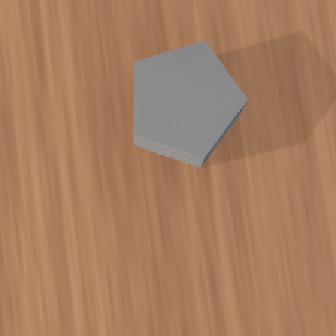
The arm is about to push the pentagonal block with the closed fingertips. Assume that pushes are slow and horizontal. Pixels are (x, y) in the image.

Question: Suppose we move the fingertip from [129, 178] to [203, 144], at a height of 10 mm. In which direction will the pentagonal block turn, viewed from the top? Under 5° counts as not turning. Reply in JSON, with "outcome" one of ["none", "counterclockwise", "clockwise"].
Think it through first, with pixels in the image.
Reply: In the image, it goes mostly right.
The center of mass is at [183, 105].
The push's line passes below the center of mass.
Pushing right, below the center of mass, turns it counterclockwise.
Answer: {"outcome": "counterclockwise"}
